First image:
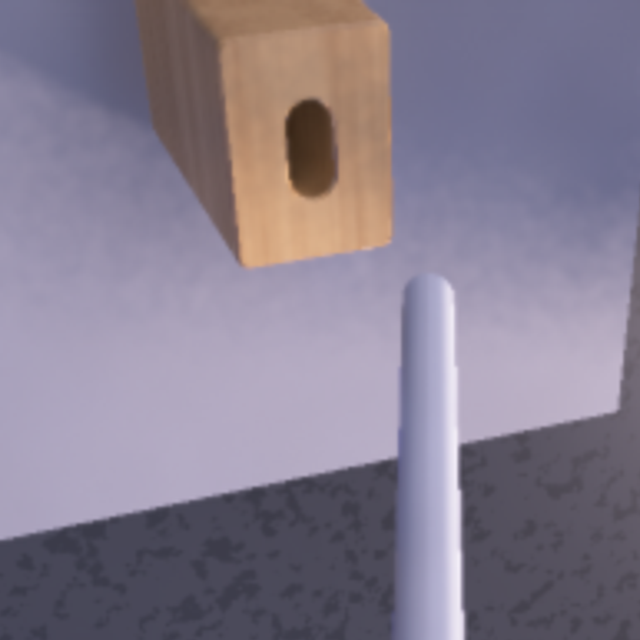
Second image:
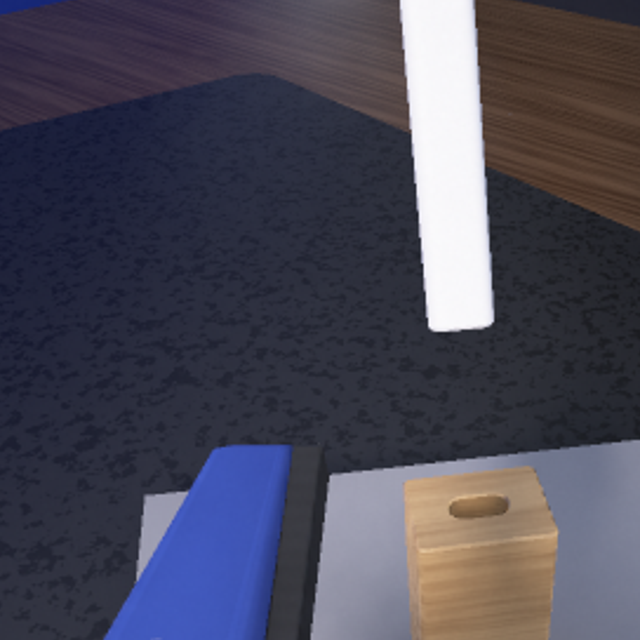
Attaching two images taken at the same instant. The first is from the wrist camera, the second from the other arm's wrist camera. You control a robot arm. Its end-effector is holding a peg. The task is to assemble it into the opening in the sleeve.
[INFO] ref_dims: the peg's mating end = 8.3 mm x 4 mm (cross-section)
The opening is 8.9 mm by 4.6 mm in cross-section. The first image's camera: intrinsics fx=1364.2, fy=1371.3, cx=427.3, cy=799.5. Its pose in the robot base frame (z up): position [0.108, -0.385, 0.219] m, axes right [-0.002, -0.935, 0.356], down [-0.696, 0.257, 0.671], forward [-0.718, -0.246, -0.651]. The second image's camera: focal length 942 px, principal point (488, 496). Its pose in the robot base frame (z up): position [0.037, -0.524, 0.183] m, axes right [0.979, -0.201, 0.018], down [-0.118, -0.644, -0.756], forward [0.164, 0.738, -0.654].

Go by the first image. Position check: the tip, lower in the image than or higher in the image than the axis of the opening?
lower

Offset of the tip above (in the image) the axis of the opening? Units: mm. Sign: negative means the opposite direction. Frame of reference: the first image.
-3

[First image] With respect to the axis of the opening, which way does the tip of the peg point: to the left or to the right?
right

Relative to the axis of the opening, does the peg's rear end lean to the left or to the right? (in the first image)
left

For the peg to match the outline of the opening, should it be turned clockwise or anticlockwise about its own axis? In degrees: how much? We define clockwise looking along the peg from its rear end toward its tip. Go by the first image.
0°

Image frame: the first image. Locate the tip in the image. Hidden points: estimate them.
(427, 320)

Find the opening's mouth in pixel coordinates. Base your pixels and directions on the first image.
(311, 150)

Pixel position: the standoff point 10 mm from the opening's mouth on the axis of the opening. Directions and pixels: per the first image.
(345, 191)

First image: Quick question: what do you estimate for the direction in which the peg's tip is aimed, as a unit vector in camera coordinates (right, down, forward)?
[0.00, -0.73, 0.69]

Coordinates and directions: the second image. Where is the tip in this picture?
(461, 327)

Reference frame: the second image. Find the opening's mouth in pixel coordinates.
(478, 505)

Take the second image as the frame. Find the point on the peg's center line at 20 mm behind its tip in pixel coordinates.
(449, 158)

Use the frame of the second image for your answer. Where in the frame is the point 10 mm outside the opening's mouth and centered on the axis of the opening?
(479, 452)

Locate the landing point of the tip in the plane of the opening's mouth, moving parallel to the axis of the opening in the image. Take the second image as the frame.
(461, 508)

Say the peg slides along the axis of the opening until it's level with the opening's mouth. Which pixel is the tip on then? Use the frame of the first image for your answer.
(314, 178)
